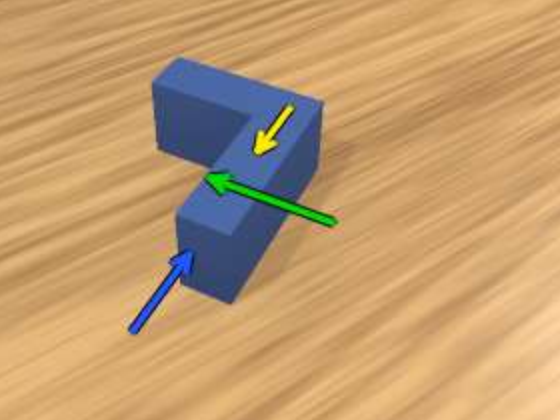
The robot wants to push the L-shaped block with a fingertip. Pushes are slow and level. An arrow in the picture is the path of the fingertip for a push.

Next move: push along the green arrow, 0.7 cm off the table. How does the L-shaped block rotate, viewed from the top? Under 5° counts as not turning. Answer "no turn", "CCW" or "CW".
CW
